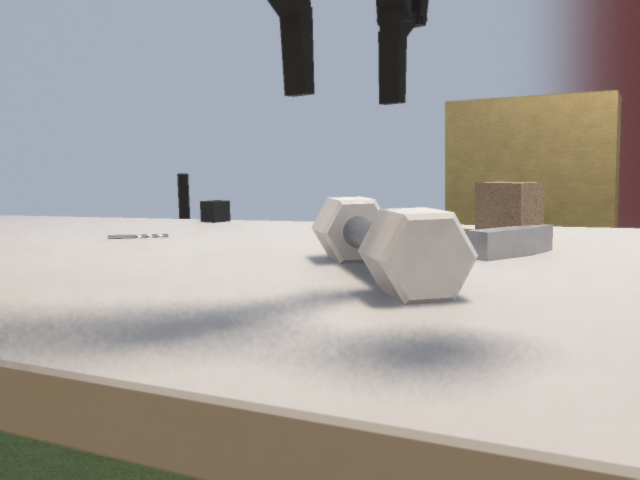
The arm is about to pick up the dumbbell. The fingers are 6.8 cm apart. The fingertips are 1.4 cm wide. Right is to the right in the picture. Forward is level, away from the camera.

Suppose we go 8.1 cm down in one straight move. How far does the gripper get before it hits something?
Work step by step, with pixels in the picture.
Path of the gripper's tip: (349, 99) to (352, 255)
Height above the table: 10.6 cm to 2.5 cm
After 6.0 cm, a finger hits the dumbbell at (400, 211).
Answer: About 6.0 cm
